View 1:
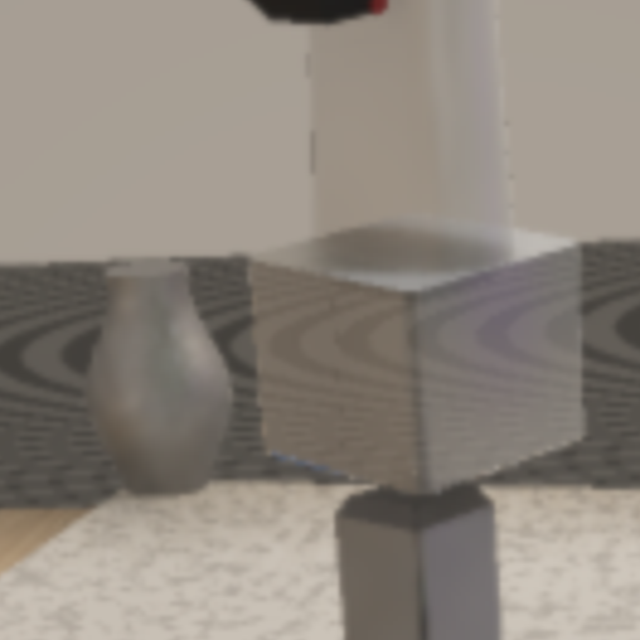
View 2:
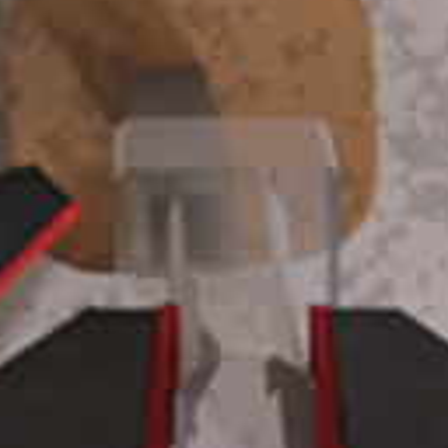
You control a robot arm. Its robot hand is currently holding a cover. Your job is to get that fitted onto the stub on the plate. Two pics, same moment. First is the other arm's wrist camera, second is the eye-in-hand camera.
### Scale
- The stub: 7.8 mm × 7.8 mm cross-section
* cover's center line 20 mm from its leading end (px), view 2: [230, 308]
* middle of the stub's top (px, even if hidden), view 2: [185, 229]
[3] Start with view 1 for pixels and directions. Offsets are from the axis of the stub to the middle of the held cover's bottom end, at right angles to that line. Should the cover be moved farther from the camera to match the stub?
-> No
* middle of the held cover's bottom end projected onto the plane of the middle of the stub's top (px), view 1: [426, 477]
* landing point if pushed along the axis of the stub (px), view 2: [220, 210]
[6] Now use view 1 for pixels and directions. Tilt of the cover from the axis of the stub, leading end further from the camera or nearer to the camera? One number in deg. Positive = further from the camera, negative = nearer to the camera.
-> 3
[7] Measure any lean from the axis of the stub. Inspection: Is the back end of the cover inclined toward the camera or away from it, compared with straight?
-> The back end is inclined 3° toward the camera.
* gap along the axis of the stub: 2.2 mm
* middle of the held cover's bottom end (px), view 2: [222, 218]
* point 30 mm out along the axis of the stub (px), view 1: [379, 13]
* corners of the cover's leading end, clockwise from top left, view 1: [256, 452], [424, 396], [591, 437], [423, 499]
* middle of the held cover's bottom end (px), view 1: [424, 445]
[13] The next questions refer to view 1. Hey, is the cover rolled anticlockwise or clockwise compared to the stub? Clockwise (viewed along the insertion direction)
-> clockwise
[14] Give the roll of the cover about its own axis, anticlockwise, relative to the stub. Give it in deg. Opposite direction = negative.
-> -3
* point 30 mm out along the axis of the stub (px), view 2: [204, 351]
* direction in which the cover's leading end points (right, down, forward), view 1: [0.04, 0.92, 0.39]
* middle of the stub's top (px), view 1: [412, 489]
